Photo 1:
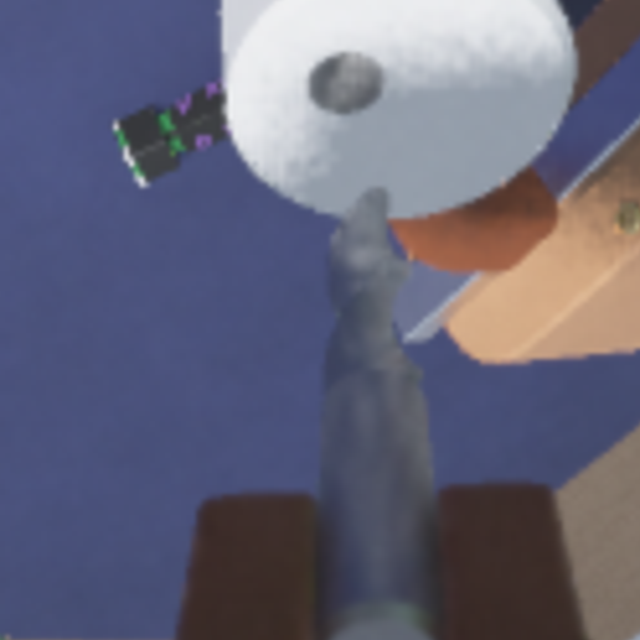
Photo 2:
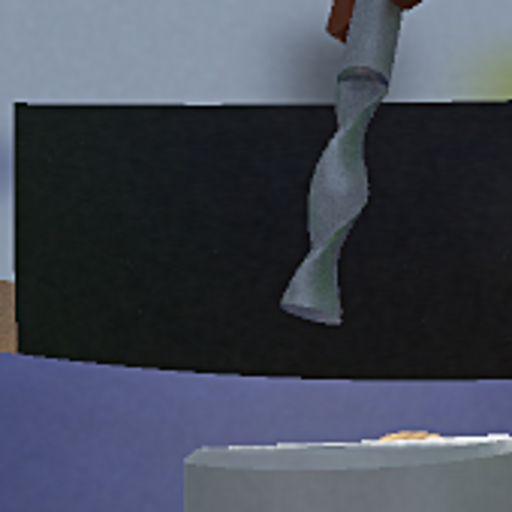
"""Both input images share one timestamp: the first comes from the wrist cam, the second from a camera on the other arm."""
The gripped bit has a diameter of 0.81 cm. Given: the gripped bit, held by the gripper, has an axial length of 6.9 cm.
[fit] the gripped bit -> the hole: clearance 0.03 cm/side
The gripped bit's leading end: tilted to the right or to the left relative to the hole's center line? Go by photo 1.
Right

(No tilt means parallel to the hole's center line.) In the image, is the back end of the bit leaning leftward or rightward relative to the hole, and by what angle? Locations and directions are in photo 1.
Leftward, 3.1°

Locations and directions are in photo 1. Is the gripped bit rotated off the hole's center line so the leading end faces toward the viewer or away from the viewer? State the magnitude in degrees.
Away, 21.5°

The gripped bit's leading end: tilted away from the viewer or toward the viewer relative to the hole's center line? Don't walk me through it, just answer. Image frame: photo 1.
Away

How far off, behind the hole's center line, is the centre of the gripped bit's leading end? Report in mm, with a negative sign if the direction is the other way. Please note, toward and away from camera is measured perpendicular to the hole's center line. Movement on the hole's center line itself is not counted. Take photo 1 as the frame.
4.6
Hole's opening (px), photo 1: (346, 83)
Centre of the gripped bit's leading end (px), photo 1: (367, 219)
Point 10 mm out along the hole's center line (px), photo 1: (356, 142)
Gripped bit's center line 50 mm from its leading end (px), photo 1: (376, 490)
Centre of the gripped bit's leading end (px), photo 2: (310, 314)
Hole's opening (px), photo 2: (341, 445)
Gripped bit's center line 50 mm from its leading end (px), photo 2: (374, 31)
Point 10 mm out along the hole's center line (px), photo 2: (339, 369)
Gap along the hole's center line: 17.0 mm
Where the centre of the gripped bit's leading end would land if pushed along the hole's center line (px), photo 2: (313, 447)
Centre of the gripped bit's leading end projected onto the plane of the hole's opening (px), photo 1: (349, 114)
